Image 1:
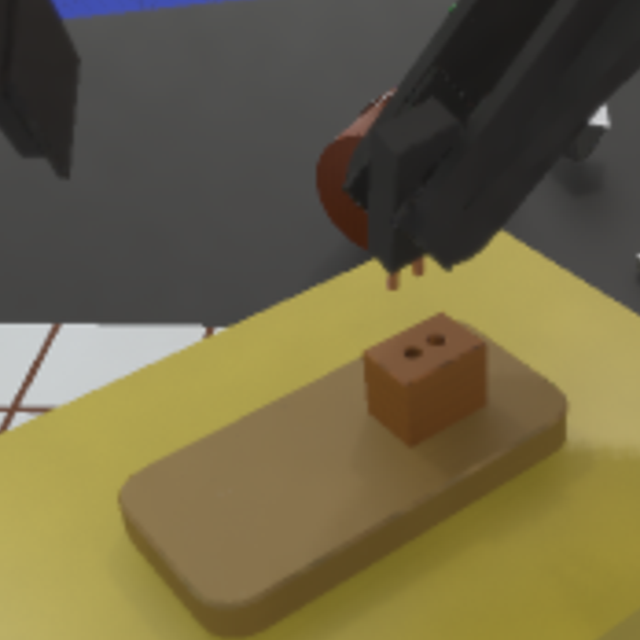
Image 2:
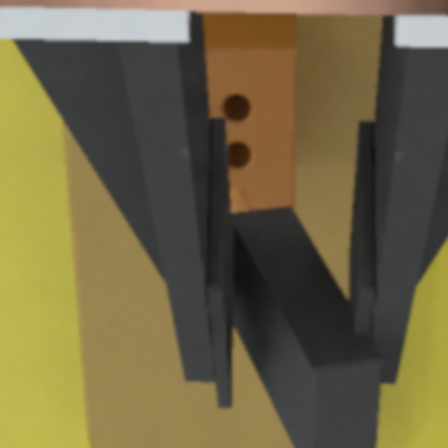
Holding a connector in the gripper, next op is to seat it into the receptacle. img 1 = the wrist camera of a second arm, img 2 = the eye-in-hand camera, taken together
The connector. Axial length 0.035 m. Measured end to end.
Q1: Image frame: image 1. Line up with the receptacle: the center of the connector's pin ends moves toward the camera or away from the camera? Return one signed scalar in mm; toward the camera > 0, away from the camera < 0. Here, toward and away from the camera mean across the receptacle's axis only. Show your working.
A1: Image 1: tip at (405, 279), receptacle at (424, 345)
Image 2: tip at (236, 220), receptacle at (237, 132)
Let g be the gap along the axis, d the offset away from image 1's camera, and s the offset to the right in image 1
s ≈ -2.5 mm
In image 1 it looks 10.9 mm out along the axis: 0.79 g + 0.62 d = 10.9
In image 2 it looks 0.7 mm across the axis (right is positive): -0.87 d + 0.5 s = 0.7
Solving: g = 15.6 mm, d = -2.2 mm
Answer: -2.2
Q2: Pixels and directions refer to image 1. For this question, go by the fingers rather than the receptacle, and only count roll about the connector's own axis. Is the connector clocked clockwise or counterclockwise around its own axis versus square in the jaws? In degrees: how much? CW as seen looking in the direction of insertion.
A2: Clockwise, 1 deg
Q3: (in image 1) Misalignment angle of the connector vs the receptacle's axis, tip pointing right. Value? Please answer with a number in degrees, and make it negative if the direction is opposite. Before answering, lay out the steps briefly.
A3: Tip at (405, 279)
30 mm back along its center line: (414, 149)
If it were straight, that would be at (394, 111)
The difference has a component of 17.4 px right
At about 6.96 px/mm, that's 17.4 / 6.96 = 2.5 mm
Its rear end leans asin(2.5 / 30) = 5° that way, so its tip points left
Answer: -5
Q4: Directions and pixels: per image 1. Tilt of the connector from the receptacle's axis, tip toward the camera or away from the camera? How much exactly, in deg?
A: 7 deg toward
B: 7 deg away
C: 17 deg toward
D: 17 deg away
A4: D
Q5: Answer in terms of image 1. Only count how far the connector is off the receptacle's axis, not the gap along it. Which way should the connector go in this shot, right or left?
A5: It should go right.
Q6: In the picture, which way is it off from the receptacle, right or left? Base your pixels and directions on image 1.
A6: left
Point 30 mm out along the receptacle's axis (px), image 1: (415, 194)
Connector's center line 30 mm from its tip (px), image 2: (328, 388)
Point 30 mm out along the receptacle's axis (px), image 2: (227, 249)
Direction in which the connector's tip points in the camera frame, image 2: [-0.31, -0.65, 0.69]
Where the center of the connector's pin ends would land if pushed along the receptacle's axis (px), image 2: (241, 162)
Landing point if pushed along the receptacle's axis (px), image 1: (410, 354)
